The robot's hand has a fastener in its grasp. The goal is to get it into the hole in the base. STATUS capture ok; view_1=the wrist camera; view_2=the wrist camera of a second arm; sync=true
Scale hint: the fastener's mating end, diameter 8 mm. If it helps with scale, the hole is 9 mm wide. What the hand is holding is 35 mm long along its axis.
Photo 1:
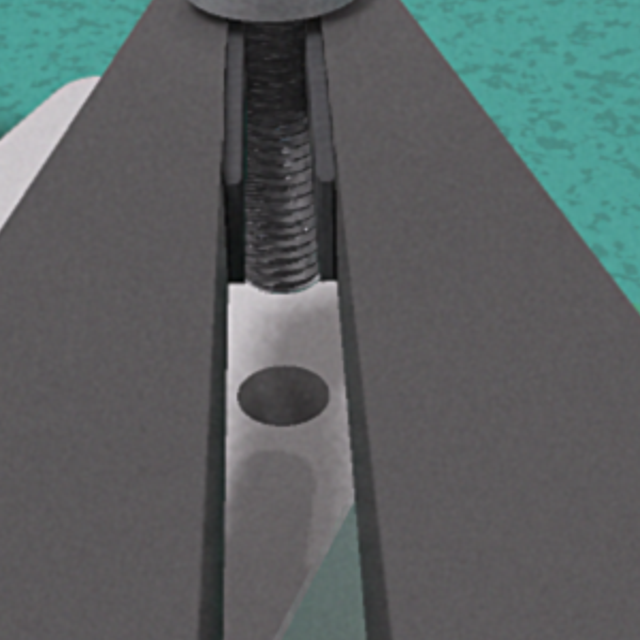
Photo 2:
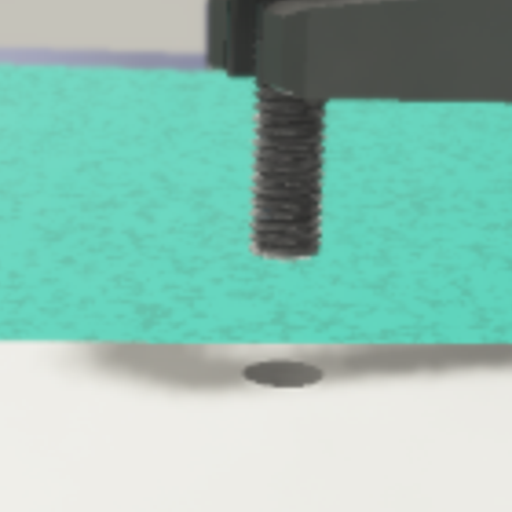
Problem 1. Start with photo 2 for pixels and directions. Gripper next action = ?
It's lined up and straight, so guide it straight in.
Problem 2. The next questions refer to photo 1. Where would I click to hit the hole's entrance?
(283, 395)
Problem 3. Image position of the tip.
(282, 271)
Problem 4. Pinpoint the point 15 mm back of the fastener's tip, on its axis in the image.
(277, 129)
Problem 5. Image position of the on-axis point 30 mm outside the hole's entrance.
(273, 120)
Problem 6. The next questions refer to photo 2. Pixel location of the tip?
(284, 251)
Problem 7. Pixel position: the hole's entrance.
(283, 373)
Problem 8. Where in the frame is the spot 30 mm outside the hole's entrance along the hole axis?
(294, 102)
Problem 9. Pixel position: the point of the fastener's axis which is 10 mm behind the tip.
(288, 159)
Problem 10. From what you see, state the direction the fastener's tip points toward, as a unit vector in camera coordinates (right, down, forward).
[0.00, 0.94, 0.35]
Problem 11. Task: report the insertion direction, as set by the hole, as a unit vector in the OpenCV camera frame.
[0.00, 0.94, 0.35]
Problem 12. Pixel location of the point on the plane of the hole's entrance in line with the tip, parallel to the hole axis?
(279, 373)
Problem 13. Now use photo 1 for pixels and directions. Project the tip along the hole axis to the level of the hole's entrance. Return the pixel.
(286, 393)
